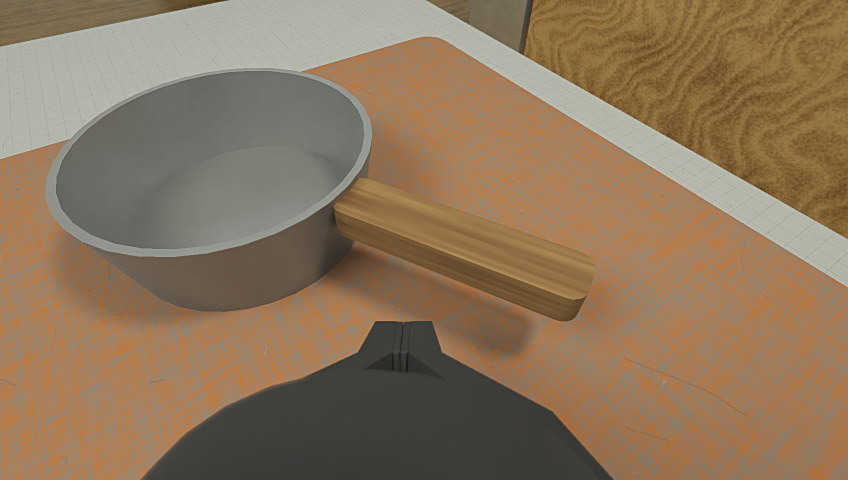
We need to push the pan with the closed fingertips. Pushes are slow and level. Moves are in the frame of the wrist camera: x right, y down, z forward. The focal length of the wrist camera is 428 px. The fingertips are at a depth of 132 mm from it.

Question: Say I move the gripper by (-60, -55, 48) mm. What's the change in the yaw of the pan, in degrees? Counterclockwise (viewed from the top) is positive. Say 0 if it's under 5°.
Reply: 0
